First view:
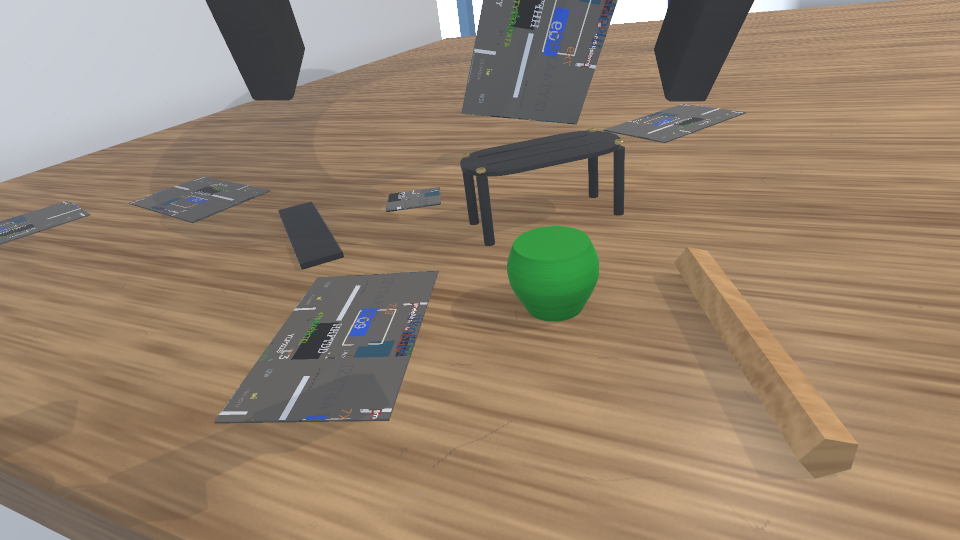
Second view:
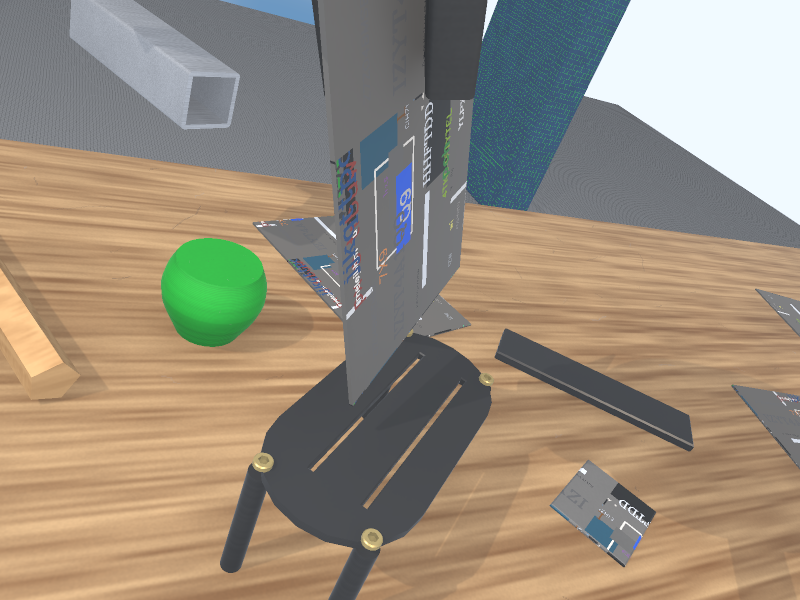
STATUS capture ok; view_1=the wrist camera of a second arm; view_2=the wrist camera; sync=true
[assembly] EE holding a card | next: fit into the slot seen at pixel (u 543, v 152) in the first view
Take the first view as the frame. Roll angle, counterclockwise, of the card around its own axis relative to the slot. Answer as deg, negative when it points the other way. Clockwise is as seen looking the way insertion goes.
1
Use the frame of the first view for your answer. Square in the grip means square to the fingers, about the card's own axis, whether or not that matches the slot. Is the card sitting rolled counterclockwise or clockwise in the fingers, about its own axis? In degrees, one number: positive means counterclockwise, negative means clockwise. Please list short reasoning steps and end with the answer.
Across its leading end, its midline runs from (464, 113) to (573, 124)
Square in the fingers, that would run from (480, 127) to (556, 112)
So it's rolled about 29° clockwise
Answer: -29
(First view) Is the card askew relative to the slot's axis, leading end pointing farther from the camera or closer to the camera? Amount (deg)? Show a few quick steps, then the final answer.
If it were straight, the card would be seen about 77° from end-on
It's seen about 70° from end-on
Its rear end leans 77 - 70 = 7° closer to the camera, so its leading end points farther from the camera
Answer: Farther, 7°
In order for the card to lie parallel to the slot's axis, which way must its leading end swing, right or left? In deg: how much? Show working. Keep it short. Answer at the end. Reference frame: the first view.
Leading end at (521, 119)
30 mm back along its center line: (540, 47)
If it were straight, that would be at (515, 44)
The difference has a component of 24.5 px right
At about 2.52 px/mm, that's 24.5 / 2.52 = 9.7 mm
Its rear end leans asin(9.7 / 30) = 19° that way, so its leading end points left
Answer: Right, 19°
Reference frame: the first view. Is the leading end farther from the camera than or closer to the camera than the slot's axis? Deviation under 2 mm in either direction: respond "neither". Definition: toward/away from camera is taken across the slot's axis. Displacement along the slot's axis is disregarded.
Closer
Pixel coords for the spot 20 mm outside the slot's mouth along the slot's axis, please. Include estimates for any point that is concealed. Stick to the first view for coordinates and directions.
(541, 107)
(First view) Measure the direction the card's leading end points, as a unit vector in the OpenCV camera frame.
[-0.20, 0.79, 0.58]
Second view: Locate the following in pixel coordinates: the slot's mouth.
(374, 403)
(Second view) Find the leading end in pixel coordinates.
(410, 328)
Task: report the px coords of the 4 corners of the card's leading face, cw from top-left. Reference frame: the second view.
(454, 269), (457, 270), (356, 402), (352, 400)
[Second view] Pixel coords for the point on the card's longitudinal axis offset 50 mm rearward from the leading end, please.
(414, 134)
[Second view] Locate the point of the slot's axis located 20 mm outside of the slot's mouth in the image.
(401, 339)
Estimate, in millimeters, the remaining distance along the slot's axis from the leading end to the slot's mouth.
17.1 mm
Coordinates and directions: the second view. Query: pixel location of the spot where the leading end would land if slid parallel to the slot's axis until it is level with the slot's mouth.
(388, 380)
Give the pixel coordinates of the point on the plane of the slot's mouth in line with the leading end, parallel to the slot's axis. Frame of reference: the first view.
(524, 157)
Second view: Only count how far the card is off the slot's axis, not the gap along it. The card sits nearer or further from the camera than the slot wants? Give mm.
Further, 10.0 mm.
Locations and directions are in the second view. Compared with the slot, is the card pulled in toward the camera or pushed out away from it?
Pushed out
